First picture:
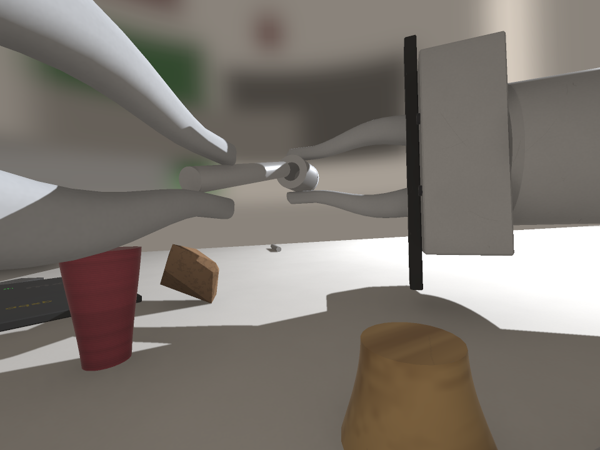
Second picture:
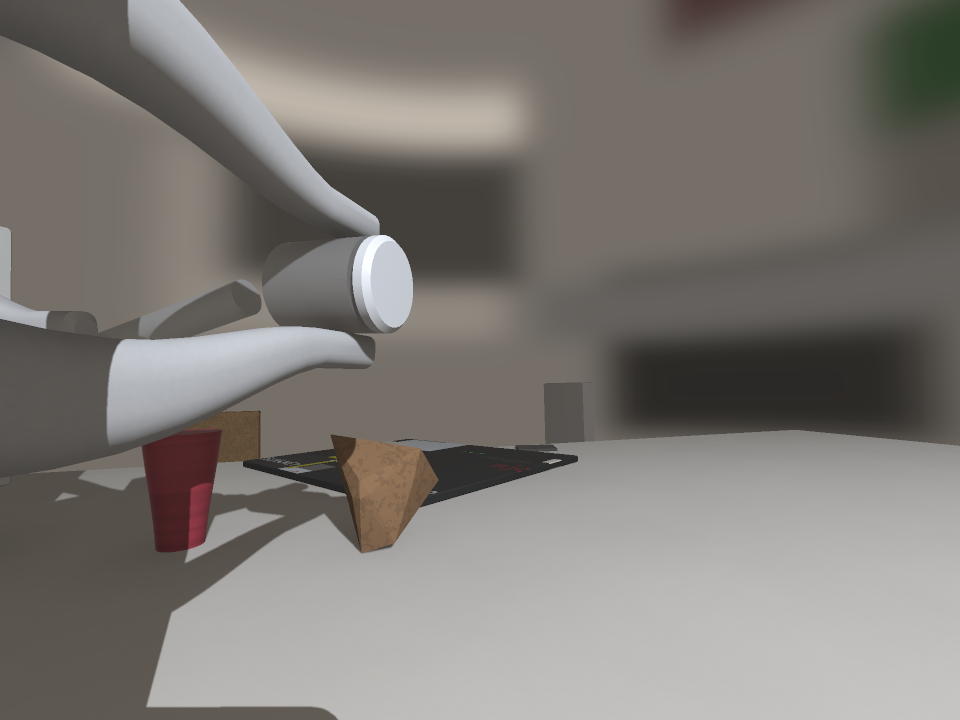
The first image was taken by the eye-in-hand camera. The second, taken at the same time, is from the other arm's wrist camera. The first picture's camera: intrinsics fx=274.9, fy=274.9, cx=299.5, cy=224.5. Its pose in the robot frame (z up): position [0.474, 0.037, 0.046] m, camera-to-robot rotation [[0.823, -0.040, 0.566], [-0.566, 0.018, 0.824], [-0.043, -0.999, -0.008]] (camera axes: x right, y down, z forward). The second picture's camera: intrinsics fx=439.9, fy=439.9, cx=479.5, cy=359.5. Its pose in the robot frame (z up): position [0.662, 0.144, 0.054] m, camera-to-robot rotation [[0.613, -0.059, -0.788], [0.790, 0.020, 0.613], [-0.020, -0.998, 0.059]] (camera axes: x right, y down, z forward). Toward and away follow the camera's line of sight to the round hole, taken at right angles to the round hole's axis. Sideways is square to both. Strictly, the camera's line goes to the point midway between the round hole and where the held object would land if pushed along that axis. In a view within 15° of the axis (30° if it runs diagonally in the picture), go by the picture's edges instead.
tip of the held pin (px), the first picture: (282, 169)
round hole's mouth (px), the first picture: (291, 171)
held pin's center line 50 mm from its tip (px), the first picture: (230, 175)
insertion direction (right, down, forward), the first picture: [0.36, 0.03, 0.93]
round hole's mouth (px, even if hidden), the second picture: (296, 288)
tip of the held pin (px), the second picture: (247, 297)
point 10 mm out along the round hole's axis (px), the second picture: (260, 289)
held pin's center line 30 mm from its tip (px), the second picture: (151, 331)
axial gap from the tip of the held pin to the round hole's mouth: 12.9 mm
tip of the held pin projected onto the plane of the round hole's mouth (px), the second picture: (293, 295)
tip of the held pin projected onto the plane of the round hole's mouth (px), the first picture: (292, 174)

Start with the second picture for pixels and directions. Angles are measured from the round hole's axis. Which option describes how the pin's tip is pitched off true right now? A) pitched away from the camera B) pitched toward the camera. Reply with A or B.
A

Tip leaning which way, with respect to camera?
Away from the camera.

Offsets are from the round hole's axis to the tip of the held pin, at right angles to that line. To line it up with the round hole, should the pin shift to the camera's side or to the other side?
the other side

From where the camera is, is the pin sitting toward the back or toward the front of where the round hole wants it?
front

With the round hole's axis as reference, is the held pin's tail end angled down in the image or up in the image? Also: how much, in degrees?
down, 15°

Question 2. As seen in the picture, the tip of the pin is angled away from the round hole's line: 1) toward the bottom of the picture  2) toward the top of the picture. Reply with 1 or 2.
2

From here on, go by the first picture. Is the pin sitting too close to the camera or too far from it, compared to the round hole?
Too close

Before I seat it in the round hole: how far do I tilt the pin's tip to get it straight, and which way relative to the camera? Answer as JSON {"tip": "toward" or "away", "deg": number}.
{"tip": "toward", "deg": 9}

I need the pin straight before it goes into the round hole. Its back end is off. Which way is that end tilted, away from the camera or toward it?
Toward the camera.
